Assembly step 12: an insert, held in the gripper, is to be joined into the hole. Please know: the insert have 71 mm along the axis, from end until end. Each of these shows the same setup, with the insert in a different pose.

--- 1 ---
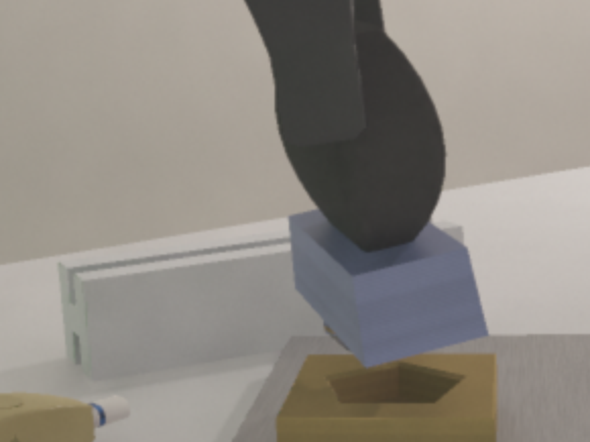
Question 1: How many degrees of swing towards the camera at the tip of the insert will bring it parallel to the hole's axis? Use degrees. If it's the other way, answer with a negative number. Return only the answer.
+6
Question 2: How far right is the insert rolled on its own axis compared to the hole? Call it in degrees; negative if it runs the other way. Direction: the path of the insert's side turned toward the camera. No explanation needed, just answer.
+22
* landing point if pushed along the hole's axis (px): [390, 379]

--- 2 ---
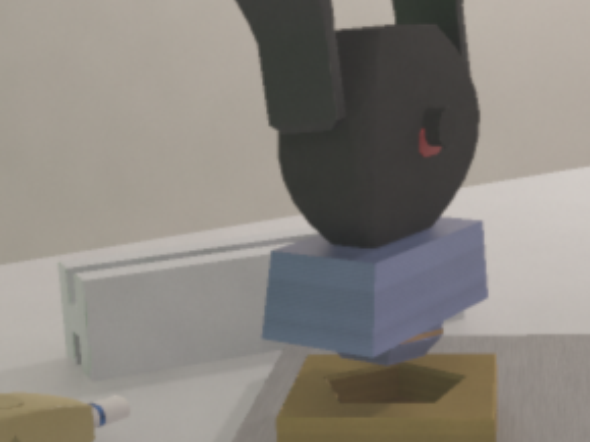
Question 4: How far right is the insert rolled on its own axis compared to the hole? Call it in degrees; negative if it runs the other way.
-22
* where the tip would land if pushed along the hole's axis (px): [381, 381]

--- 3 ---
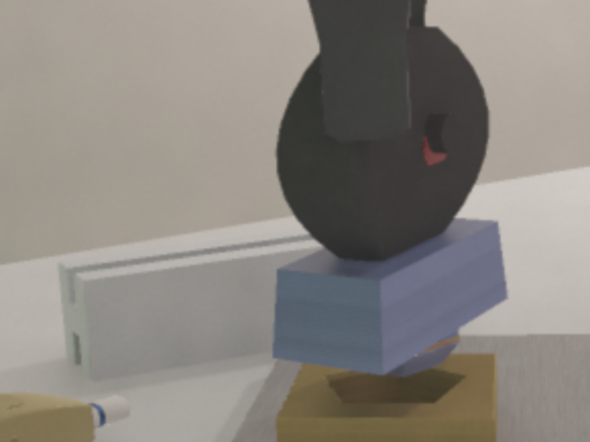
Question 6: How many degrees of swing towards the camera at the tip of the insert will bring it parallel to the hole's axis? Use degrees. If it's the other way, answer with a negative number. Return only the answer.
+2
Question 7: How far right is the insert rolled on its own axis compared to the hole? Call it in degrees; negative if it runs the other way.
-25
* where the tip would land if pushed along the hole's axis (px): [398, 386]

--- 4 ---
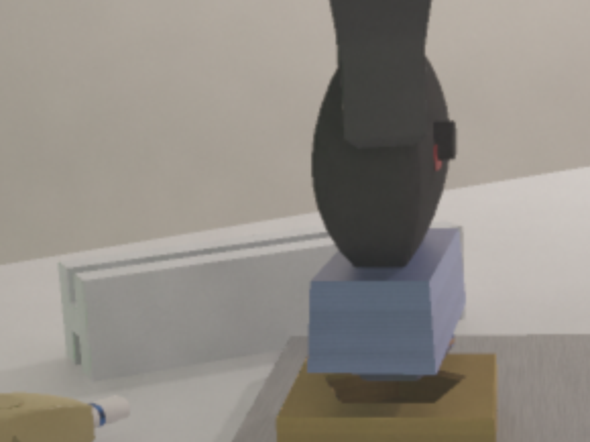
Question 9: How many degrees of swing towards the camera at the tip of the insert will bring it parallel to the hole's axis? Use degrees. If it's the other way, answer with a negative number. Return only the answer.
0
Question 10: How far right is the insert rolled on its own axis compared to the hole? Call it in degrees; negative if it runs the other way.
-4
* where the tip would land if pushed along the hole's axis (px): [394, 380]

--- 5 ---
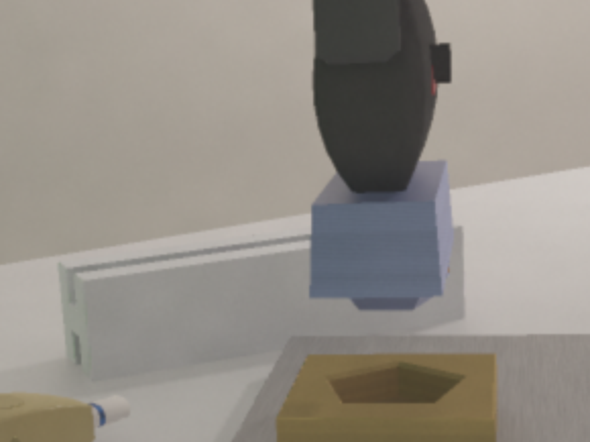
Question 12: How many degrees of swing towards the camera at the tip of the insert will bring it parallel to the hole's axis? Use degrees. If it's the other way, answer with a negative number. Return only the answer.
0
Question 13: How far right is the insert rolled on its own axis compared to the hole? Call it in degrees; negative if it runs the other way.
0
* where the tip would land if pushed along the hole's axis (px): [392, 383]

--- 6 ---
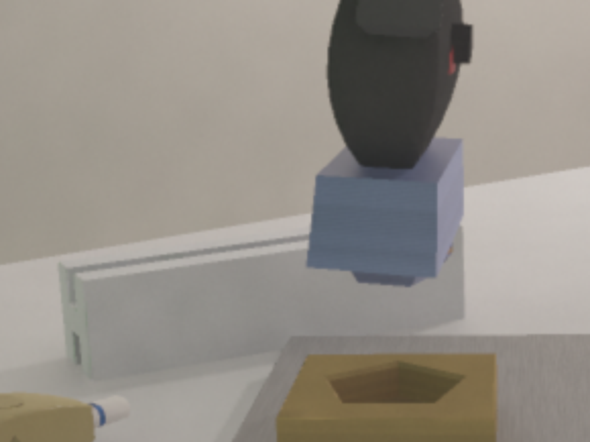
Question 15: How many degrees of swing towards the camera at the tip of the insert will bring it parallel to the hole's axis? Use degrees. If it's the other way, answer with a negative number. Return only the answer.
+2
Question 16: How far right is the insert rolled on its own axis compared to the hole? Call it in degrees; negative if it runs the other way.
-3
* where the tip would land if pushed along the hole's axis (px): [393, 378]

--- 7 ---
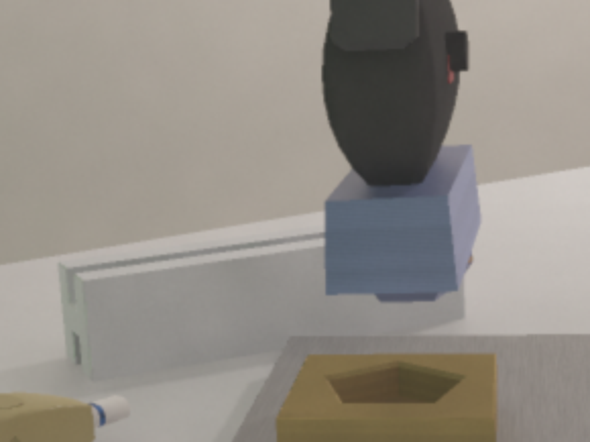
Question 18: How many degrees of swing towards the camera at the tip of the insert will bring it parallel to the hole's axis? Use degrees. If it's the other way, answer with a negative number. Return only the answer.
+2
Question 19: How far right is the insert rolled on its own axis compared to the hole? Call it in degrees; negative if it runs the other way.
-3
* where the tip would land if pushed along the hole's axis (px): [415, 383]

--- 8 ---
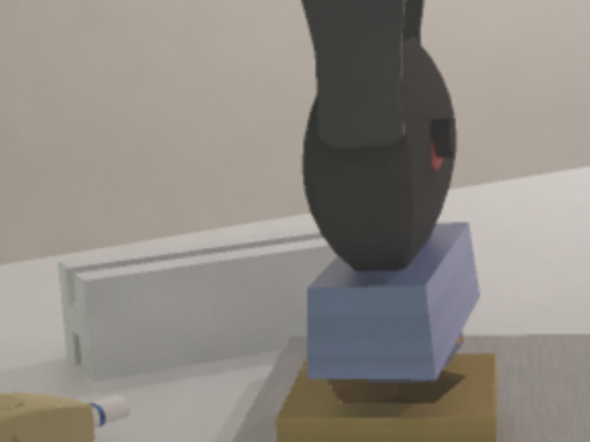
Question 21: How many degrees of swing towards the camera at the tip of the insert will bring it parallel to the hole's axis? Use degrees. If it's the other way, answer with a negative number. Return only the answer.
+2
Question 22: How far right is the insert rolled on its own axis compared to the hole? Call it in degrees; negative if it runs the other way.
-8
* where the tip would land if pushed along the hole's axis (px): [403, 384]
